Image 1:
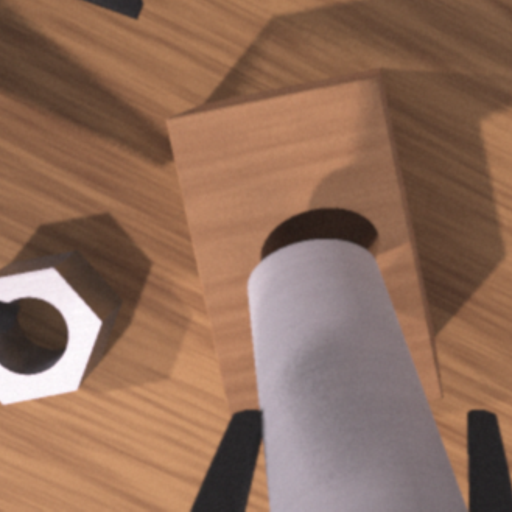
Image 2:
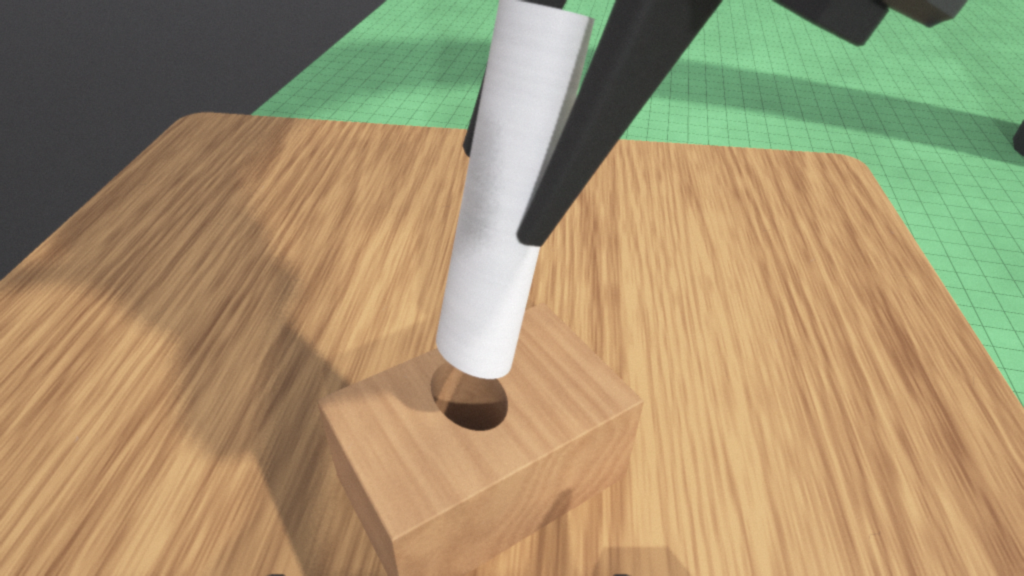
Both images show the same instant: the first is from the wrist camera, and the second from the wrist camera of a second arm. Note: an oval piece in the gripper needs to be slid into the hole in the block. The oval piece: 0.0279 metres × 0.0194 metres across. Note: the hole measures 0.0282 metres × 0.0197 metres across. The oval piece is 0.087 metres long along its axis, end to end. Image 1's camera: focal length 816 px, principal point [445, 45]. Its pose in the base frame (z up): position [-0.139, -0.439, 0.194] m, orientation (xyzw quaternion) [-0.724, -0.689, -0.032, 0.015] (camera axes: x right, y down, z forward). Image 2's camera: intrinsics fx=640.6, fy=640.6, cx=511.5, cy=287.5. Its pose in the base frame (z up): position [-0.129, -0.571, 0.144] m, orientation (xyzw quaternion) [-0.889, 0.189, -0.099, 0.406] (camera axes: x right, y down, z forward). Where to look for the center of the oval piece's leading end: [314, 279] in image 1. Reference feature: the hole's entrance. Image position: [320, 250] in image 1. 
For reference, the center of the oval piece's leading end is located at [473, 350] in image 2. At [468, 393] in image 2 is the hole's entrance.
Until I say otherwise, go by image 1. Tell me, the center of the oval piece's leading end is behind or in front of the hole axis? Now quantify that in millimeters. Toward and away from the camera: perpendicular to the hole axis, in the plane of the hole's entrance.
Behind, 1.6 mm

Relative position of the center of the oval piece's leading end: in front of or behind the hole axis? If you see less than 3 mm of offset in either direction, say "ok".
ok

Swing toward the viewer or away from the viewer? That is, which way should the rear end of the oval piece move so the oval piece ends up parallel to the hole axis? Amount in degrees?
Toward, 12.8 deg

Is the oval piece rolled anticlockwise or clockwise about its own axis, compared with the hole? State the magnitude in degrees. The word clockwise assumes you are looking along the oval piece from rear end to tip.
Clockwise, 11.3 deg

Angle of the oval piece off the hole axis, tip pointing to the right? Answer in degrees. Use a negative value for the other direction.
-16.9
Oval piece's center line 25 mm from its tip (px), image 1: [332, 356]
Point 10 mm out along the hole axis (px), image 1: [316, 262]
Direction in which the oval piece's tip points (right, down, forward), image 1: [-0.28, -0.31, 0.91]
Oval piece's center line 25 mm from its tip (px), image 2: [491, 265]
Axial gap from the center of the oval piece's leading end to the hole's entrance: 17.0 mm
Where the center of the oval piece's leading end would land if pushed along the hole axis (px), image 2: [474, 391]
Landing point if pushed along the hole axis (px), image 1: [321, 257]

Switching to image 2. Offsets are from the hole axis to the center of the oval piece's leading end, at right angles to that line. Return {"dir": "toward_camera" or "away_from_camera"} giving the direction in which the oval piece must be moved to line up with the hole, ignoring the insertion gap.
{"dir": "toward_camera"}

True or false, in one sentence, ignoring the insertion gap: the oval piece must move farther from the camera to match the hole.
False, it must not move farther from the camera.
